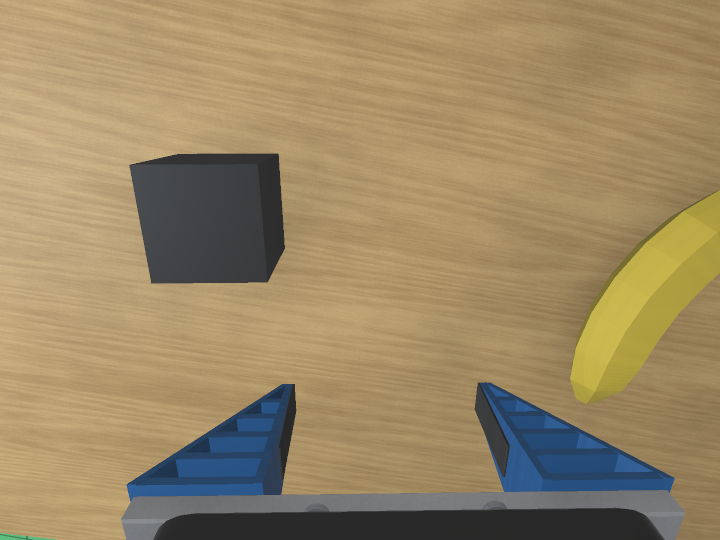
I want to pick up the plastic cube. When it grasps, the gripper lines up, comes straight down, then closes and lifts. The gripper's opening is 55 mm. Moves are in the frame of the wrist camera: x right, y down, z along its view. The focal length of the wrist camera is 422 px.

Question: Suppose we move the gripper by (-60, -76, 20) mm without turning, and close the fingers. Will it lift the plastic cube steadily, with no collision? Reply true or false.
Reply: true

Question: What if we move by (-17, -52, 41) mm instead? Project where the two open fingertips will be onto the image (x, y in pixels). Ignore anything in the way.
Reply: (268, 235) and (405, 235)

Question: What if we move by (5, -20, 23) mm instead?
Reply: (318, 321) and (471, 321)
